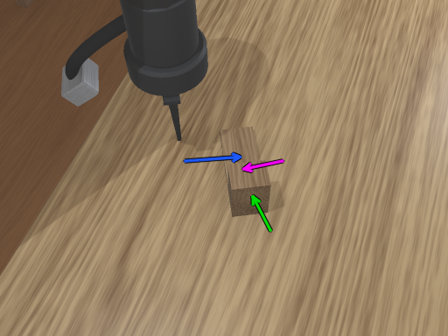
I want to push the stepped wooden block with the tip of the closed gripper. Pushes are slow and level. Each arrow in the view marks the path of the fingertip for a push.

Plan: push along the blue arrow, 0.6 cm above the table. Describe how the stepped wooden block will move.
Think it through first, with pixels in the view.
The push goes from (185, 161) to (240, 157).
In the view, it goes mostly right.
The center of mass is at (245, 178). Projected to the push's height, it's at (245, 186).
The push's line passes above the center of mass.
Pushing right, above the center of mass, turns it clockwise.
Answer: It slides, and turns clockwise by about 20° (seen from above).
